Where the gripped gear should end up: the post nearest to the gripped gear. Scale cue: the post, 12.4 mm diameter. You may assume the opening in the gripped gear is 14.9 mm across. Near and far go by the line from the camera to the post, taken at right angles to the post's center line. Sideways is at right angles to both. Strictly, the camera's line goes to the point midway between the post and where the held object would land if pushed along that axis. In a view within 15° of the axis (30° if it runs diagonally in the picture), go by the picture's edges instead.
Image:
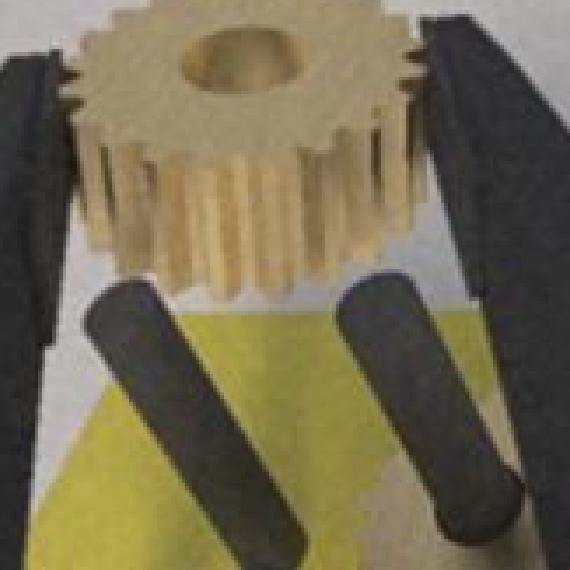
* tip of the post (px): (375, 304)
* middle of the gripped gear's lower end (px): (254, 184)
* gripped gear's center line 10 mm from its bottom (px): (248, 115)
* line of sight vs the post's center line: 49°
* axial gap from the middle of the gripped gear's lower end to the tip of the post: 35.7 mm
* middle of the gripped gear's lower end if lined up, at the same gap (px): (274, 111)
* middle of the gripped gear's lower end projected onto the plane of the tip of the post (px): (363, 383)

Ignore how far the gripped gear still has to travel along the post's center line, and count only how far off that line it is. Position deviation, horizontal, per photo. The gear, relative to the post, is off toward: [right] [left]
Left

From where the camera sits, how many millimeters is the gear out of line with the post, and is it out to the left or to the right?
6.5 mm, to the left

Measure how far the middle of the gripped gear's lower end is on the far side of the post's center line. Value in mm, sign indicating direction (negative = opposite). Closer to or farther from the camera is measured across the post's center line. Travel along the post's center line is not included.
-12.1

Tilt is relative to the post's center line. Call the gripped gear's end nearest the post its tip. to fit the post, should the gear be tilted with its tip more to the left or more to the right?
right

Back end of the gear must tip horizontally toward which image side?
Left
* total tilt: 20°
